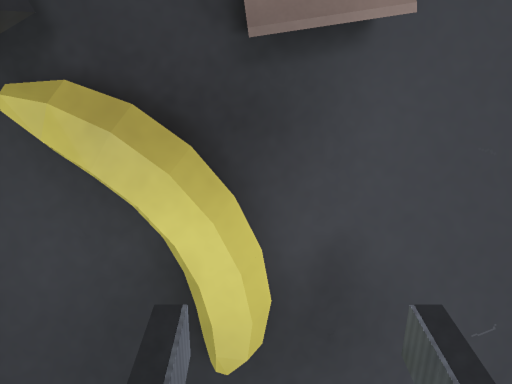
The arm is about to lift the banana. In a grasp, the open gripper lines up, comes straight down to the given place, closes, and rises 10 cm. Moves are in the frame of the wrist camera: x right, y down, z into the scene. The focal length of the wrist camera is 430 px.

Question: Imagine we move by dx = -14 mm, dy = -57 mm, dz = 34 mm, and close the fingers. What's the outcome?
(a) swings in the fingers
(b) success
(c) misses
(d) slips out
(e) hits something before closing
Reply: e
